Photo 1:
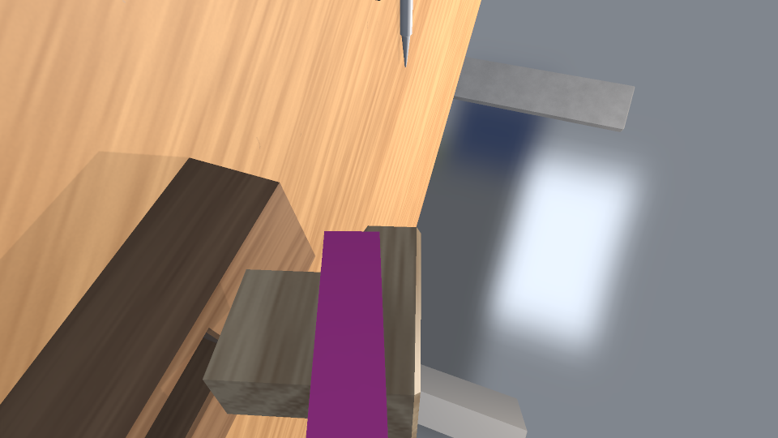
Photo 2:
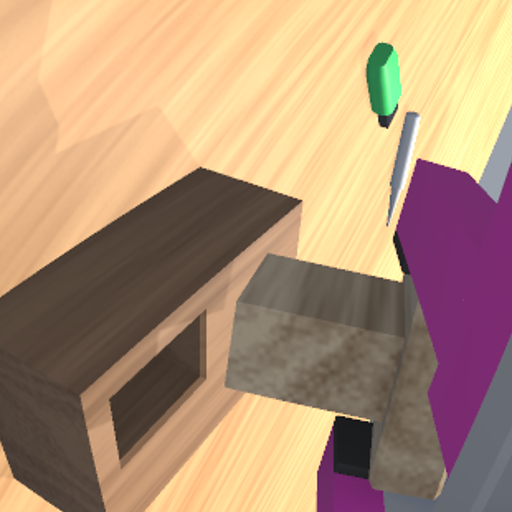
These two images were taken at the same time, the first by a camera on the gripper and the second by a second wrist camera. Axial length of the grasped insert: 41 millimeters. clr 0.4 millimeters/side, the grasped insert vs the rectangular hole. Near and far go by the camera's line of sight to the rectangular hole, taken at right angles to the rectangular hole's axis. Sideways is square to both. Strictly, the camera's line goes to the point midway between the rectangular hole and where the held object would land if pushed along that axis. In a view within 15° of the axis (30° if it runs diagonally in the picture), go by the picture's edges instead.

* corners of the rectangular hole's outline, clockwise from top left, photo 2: [113, 400], [203, 314], [204, 378], [123, 463]
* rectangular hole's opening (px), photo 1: [192, 397]
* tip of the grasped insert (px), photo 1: [237, 338]
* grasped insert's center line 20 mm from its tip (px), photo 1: [325, 342]
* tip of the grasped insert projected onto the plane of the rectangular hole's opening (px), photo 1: [202, 325]
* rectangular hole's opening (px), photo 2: [163, 388]

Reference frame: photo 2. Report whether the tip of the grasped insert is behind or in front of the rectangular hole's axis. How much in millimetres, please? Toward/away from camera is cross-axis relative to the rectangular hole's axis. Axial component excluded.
0.6 mm behind

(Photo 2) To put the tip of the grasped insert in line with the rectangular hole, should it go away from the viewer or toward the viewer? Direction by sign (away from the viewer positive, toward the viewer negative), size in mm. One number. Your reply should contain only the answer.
-0.6

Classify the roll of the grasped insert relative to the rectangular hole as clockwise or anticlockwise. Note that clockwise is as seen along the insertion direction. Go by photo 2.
clockwise

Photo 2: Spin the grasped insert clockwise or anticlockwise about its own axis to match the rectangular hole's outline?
anticlockwise

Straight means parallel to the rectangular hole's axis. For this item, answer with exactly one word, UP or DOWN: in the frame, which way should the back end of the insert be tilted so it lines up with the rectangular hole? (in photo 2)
DOWN
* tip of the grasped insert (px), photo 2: [247, 315]
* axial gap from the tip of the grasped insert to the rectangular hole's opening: 9.3 mm

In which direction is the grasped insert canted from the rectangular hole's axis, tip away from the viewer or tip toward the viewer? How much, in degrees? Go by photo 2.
13 deg toward

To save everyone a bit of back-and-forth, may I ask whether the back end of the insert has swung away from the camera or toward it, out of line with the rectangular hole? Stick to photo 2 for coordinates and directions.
Away
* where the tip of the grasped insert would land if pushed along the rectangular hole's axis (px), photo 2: [205, 297]
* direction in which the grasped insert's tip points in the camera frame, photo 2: [-0.98, -0.21, 0.03]
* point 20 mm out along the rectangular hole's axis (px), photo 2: [255, 432]

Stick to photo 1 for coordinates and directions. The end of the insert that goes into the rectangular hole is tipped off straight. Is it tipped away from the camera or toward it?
toward

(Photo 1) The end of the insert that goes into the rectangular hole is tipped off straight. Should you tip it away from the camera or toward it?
away

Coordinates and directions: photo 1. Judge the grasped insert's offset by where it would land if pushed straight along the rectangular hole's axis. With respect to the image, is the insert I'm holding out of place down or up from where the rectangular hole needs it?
up

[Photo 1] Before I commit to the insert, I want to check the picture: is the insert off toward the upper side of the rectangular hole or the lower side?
It's off toward the upper side in the picture.
